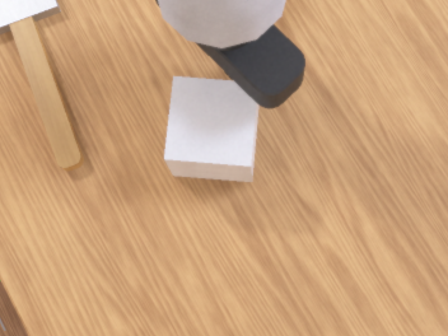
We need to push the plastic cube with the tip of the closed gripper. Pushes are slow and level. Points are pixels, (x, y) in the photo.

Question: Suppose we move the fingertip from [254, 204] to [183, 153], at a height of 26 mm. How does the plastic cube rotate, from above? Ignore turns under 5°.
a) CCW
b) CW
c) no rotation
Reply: b
